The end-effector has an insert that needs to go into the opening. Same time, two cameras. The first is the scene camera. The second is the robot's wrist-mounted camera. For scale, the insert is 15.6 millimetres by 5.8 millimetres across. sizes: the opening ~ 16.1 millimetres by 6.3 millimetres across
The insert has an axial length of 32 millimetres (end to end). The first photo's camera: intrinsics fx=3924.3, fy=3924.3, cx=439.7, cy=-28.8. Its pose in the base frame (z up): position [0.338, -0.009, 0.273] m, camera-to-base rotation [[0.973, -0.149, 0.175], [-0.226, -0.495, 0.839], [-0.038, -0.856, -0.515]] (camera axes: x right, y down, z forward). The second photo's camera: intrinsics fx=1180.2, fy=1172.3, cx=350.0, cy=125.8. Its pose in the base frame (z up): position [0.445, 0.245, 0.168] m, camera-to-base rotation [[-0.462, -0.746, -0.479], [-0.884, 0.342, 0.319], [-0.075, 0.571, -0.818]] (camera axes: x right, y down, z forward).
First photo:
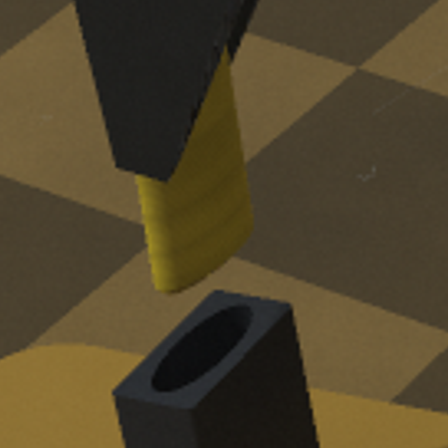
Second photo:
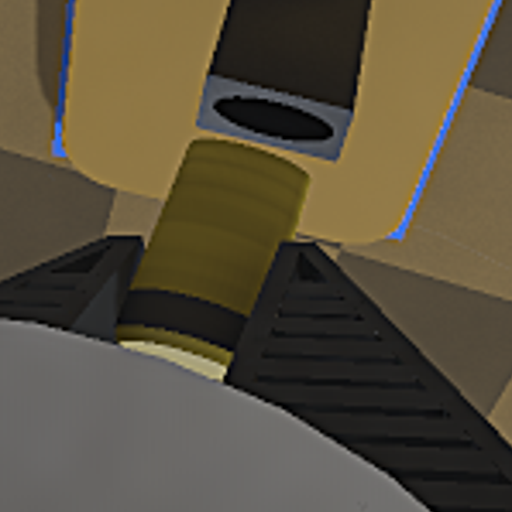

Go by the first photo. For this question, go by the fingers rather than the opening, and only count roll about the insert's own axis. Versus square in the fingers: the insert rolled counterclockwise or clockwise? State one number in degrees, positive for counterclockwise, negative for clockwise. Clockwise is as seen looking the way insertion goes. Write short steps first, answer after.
Across its leading end, its midline runs from (191, 261) to (221, 266)
Square in the fingers, that would run from (189, 263) to (223, 264)
So it's rolled about 16° clockwise
Answer: -16

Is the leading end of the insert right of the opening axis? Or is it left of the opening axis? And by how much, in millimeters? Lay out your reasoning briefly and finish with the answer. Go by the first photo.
Leading end at (206, 263), opening at (202, 348)
Gap along the axis ≈ 9.1 mm
Pushed straight in, it lands at (222, 341)
Its miss has a component of 20.8 px right
Scale that way ≈ 10.17 px/mm
Offset = 20.8 / 10.17 = 2.0 mm
Answer: right, 2.0 mm

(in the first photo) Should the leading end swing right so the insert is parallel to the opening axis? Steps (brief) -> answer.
Leading end at (206, 263)
10 mm back along its center line: (191, 172)
If it were straight, that would be at (188, 176)
The difference has a component of 4.3 px right
At about 10.39 px/mm, that's 4.3 / 10.39 = 0.4 mm
Its tail end leans asin(0.4 / 10) = 2° that way, so its leading end points left
Answer: yes
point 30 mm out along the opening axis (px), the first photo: (147, 85)
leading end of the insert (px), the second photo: (252, 157)
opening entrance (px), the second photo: (273, 119)
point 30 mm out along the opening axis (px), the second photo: (232, 297)
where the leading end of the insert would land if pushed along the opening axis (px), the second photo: (263, 109)

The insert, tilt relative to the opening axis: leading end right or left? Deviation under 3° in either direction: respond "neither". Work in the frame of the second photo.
right
